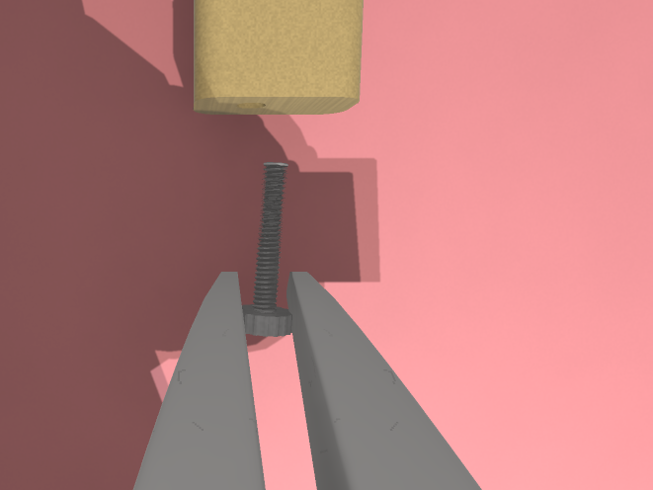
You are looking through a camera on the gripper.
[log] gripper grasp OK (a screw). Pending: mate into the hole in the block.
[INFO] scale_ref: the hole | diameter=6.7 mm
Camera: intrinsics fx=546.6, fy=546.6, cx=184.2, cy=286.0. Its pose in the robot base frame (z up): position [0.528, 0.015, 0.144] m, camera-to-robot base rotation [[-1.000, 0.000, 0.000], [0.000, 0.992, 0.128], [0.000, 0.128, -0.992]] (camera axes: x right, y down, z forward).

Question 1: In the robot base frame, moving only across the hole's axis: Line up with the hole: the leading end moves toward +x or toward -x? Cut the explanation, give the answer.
+x
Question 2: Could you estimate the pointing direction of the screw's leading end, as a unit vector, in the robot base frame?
[-0.06, -1.00, 0.03]
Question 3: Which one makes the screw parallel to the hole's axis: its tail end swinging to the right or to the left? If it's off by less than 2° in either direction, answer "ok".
right
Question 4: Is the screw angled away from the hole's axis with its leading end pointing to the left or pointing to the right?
right
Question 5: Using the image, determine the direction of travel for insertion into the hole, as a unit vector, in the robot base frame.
[0.00, -1.00, 0.00]
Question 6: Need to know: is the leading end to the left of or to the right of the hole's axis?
right
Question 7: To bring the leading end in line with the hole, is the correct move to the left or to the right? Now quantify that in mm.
left, 6 mm
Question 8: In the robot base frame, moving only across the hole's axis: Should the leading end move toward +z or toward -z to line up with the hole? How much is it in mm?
0 mm
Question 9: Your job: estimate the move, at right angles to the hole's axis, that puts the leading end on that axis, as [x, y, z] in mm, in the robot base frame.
[5.9, 0.0, -0.4]
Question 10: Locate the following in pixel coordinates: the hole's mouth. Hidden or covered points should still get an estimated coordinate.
[251, 105]
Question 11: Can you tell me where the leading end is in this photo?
[275, 163]
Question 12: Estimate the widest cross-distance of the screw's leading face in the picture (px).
25 px
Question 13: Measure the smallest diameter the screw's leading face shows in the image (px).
2 px
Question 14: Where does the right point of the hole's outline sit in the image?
[265, 105]
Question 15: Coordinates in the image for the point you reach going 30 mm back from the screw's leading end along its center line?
[265, 290]
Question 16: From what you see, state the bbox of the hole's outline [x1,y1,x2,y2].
[236, 102, 265, 108]
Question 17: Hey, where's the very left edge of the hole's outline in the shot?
[236, 105]
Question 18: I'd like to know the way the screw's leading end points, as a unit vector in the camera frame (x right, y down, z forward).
[0.06, -0.99, -0.16]
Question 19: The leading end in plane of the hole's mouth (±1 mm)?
no
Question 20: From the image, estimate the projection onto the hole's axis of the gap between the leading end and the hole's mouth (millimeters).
13 mm
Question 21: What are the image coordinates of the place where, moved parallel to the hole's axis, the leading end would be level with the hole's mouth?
[277, 105]
